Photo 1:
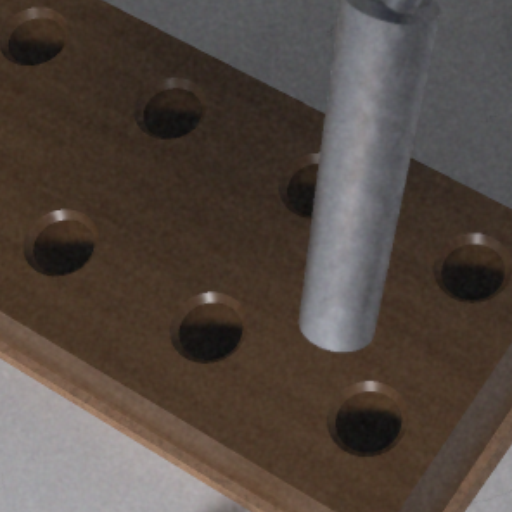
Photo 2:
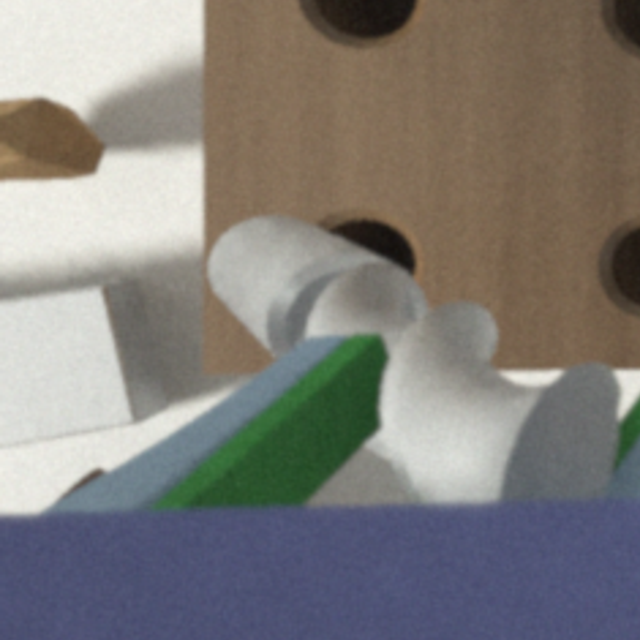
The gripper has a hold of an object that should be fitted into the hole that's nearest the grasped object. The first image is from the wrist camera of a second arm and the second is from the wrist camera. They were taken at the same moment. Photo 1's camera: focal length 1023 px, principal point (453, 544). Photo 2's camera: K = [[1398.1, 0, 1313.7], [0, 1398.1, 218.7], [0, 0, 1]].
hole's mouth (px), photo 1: (367, 418)
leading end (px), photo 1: (336, 332)
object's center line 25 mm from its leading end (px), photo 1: (357, 204)
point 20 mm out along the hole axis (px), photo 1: (353, 374)
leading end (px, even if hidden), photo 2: (272, 266)
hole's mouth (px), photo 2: (360, 264)
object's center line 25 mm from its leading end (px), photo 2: (302, 287)
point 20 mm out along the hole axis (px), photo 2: (302, 276)
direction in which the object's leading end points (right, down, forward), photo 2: [-0.68, -0.07, 0.73]
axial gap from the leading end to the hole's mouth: 31.9 mm
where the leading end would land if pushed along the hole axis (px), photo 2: (369, 249)
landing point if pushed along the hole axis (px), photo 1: (361, 408)
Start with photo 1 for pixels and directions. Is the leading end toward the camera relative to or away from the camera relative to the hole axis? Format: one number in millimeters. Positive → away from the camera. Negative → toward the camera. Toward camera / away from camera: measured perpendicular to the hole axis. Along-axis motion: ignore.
+2.5
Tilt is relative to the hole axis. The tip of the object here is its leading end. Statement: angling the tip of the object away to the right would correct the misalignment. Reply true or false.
true
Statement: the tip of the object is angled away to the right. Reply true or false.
false
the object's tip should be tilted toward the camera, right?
no
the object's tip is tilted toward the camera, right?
yes
